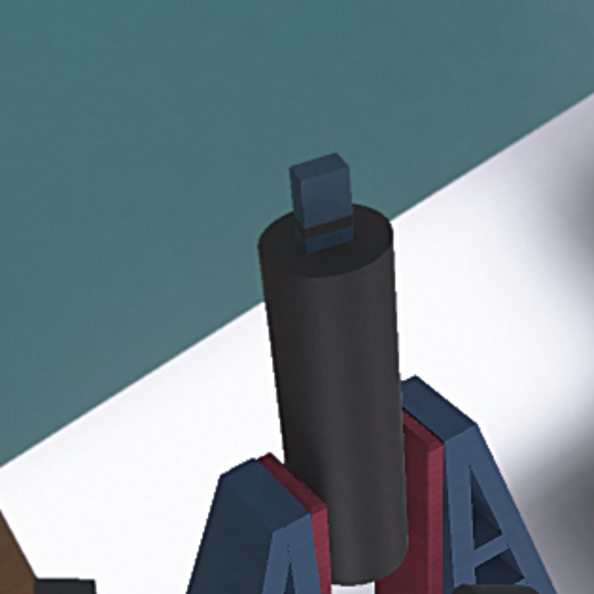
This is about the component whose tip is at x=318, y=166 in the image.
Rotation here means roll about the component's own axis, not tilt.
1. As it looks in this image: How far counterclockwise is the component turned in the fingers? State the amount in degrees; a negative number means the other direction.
-13

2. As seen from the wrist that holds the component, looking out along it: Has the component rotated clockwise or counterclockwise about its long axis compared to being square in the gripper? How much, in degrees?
13° counterclockwise

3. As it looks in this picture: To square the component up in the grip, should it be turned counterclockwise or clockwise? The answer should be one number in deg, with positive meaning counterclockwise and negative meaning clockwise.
13
